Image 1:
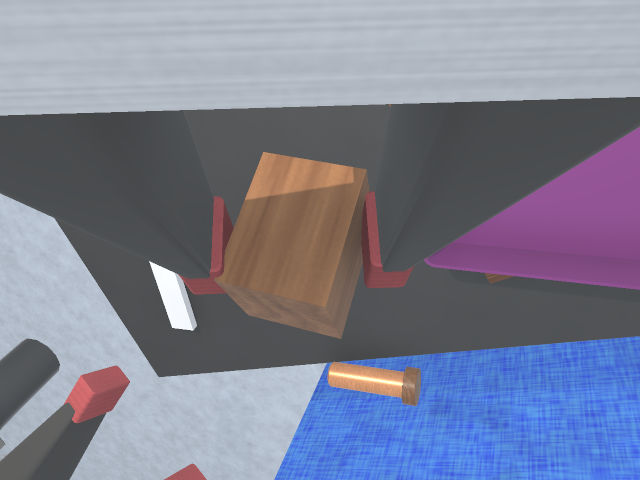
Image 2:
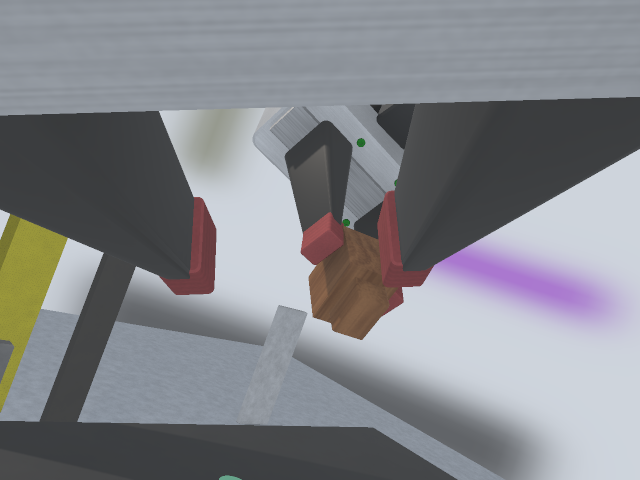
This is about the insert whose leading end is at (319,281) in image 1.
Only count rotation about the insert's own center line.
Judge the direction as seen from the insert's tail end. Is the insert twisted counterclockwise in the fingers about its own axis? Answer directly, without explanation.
no
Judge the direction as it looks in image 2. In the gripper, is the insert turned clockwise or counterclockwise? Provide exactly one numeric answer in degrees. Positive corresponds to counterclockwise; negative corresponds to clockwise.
+19
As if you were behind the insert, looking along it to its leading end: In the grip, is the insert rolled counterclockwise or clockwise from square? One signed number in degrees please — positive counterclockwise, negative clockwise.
-19
